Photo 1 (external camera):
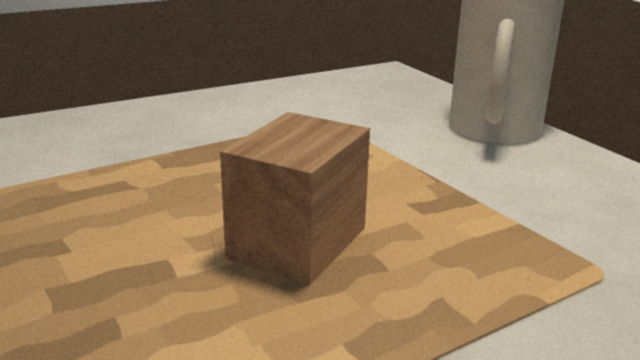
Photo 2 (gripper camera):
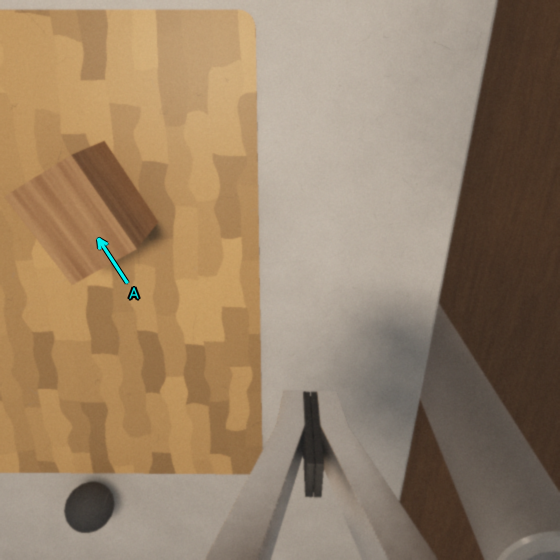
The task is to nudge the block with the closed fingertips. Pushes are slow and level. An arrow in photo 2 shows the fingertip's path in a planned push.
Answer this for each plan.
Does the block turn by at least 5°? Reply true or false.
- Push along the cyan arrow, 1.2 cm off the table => true
